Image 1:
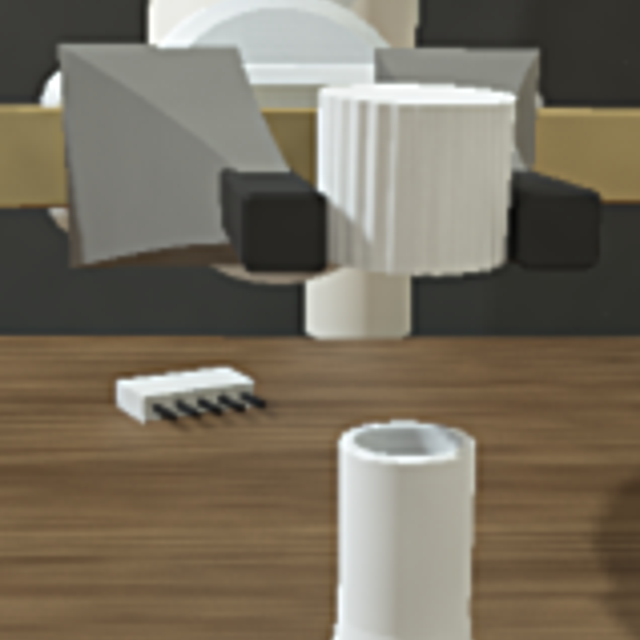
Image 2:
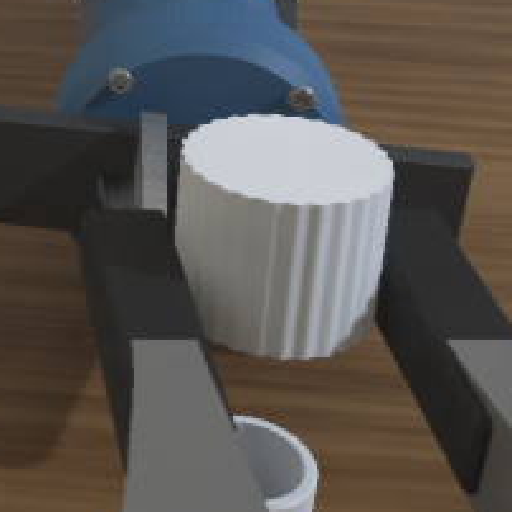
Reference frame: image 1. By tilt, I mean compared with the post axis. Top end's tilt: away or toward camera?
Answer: toward
